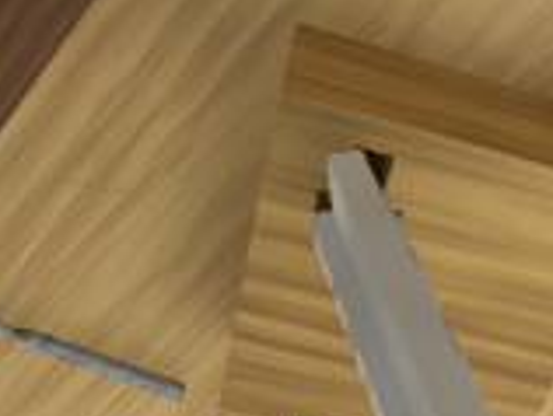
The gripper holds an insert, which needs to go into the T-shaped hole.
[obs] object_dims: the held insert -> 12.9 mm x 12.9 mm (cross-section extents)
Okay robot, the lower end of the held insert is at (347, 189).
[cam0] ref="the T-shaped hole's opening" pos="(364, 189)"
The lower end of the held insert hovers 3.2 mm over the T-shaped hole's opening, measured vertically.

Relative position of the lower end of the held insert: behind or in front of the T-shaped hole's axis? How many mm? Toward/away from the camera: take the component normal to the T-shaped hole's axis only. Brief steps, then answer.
Leading end at (347, 189), T-shaped hole at (364, 189)
Gap along the axis ≈ 3.2 mm
Pushed straight in, it lands at (348, 178)
Its miss has a component of 8.2 px toward the viewer
Scale that way ≈ 5.55 px/mm
Offset = 8.2 / 5.55 = 1.5 mm
So: 1.5 mm in front
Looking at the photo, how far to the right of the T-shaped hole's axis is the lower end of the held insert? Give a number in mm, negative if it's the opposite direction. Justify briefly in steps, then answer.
Leading end at (347, 189), T-shaped hole at (364, 189)
Gap along the axis ≈ 3.2 mm
Pushed straight in, it lands at (348, 178)
Its miss has a component of 17.3 px to the left
Scale that way ≈ 6.53 px/mm
Offset = 17.3 / 6.53 = 2.6 mm
So: -2.6
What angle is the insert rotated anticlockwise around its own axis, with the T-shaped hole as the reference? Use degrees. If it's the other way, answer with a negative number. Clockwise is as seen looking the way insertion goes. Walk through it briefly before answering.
Across its leading end, its midline runs from (310, 195) to (383, 184)
Matched to the T-shaped hole, that would run from (310, 184) to (382, 194)
So it's rolled about 18° anticlockwise
So: 18
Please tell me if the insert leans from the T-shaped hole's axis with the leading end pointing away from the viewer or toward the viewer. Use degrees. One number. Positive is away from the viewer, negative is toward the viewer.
8
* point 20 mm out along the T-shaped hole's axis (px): (355, 267)
